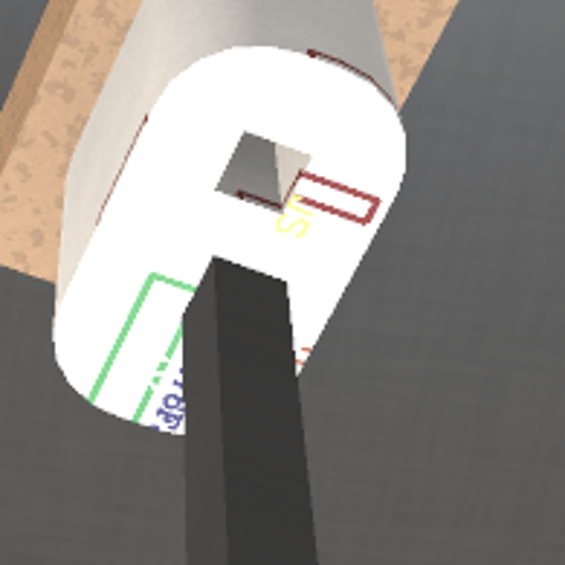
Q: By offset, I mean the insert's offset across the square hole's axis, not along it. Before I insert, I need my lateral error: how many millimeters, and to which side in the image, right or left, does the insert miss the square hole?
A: 4 mm, left

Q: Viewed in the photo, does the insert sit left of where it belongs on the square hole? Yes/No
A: Yes

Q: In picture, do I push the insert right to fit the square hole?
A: Yes

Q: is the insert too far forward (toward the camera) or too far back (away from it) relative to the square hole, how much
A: too far forward, 1 mm

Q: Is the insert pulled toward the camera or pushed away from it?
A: pulled
